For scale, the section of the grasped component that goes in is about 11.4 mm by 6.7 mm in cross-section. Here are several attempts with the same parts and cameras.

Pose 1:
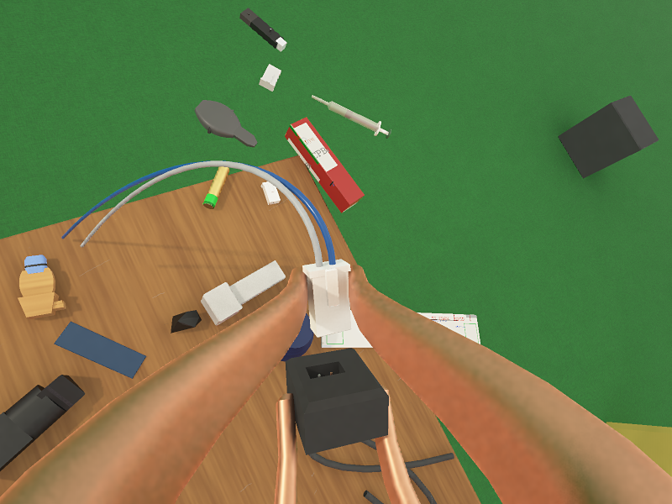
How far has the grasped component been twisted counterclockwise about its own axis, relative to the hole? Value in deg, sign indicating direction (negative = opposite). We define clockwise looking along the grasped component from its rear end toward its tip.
4

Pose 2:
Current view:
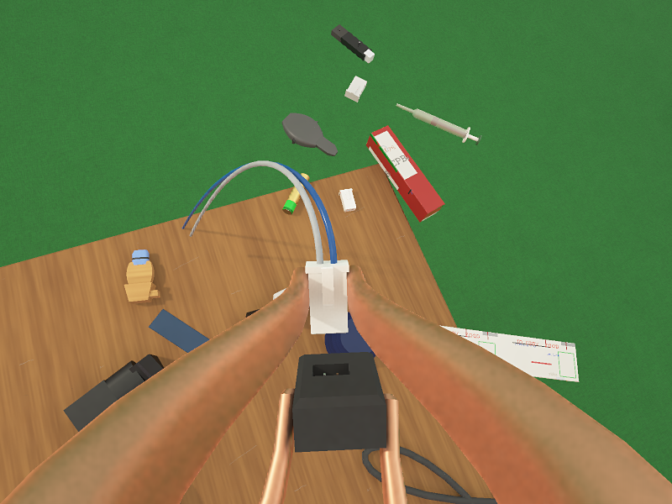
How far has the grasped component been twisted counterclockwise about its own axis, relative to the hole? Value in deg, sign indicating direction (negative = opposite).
0

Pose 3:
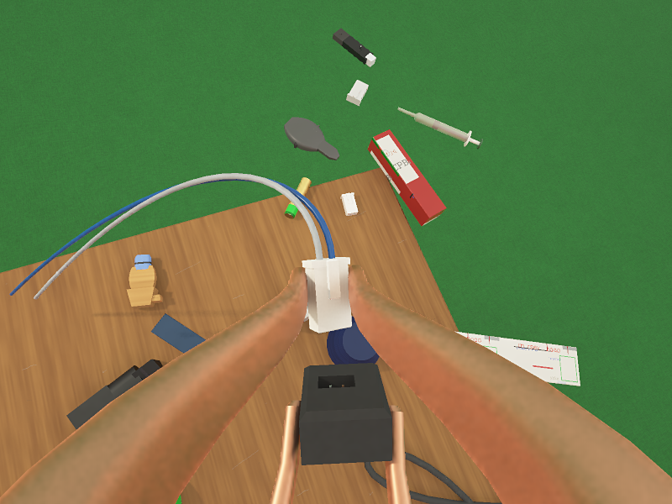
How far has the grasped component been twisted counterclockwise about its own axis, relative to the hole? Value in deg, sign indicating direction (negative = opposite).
26

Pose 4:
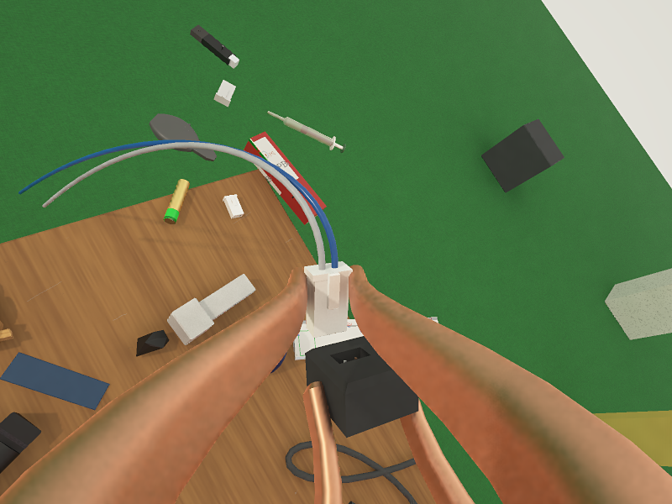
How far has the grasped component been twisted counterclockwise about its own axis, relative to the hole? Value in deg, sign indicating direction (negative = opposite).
-2

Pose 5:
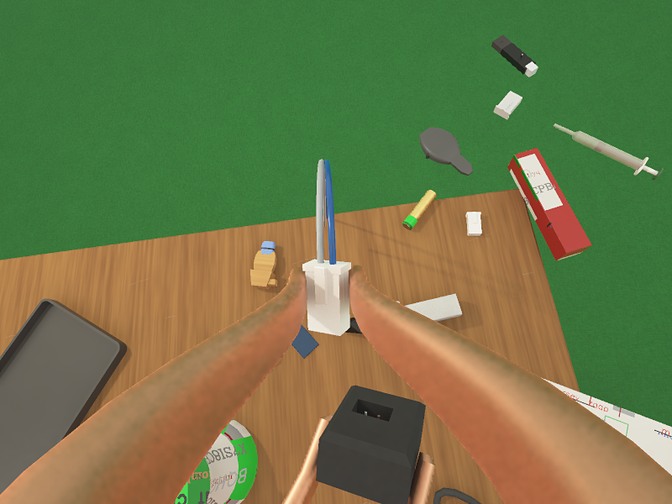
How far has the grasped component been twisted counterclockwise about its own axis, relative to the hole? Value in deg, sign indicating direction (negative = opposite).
-7

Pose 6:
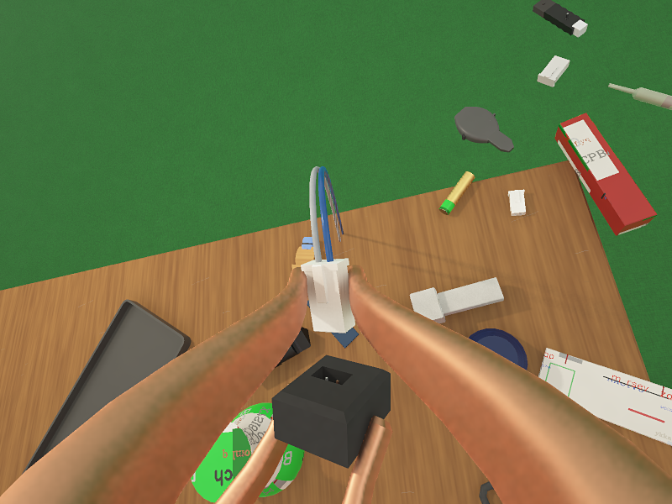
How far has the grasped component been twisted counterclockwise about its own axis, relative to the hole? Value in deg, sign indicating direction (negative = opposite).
1

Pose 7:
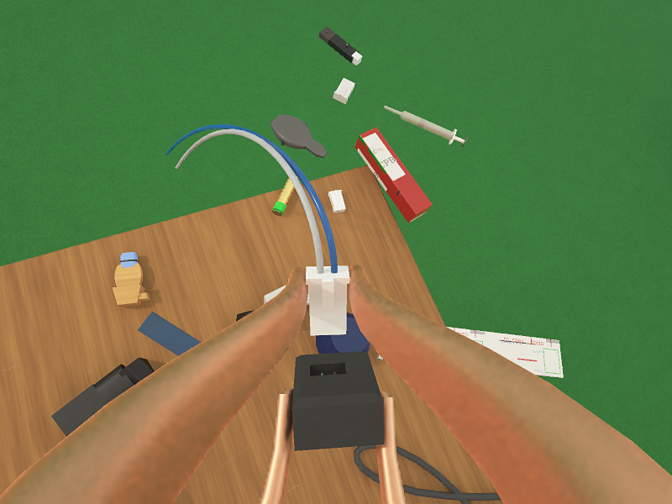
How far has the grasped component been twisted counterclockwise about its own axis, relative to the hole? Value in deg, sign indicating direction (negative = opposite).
-1

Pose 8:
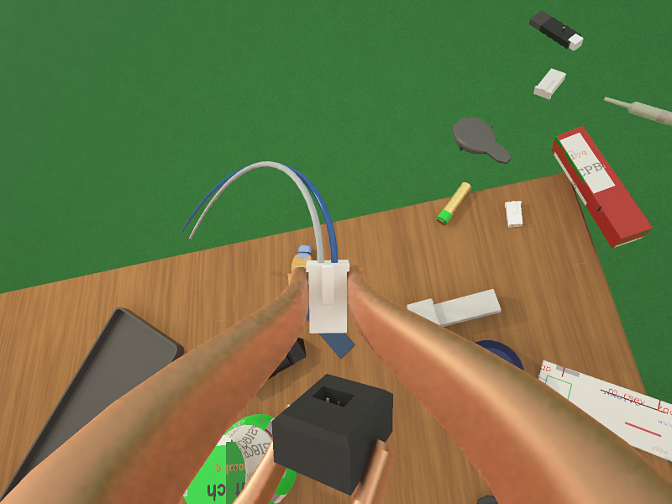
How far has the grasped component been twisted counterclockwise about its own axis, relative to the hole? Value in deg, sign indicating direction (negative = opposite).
32
